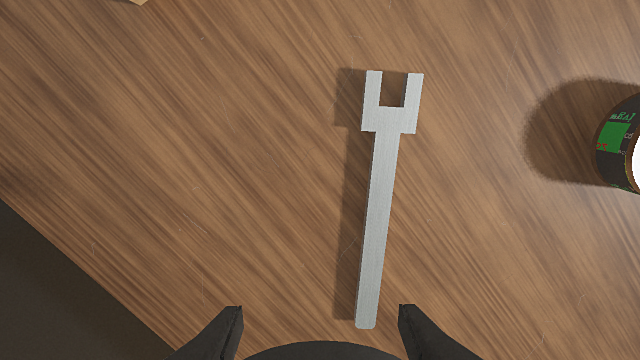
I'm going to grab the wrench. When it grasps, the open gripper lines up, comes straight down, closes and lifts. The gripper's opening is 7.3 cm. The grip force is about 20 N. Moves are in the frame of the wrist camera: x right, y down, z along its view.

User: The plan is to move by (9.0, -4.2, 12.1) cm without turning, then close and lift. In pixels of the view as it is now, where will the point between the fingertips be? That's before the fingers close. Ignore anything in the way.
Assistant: (422, 204)

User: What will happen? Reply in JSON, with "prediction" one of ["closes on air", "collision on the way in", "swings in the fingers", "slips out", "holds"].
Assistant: {"prediction": "collision on the way in"}

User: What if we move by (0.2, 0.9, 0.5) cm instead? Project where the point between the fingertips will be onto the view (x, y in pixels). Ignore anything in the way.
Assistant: (325, 329)

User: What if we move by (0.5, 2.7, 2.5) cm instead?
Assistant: (329, 344)

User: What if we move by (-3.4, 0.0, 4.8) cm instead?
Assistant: (266, 280)

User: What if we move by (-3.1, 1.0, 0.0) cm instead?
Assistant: (254, 336)

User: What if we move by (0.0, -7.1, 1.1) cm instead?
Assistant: (320, 166)

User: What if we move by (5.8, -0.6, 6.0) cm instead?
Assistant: (406, 265)

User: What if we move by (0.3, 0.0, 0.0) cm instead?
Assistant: (327, 315)

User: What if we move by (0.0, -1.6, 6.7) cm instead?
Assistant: (320, 248)
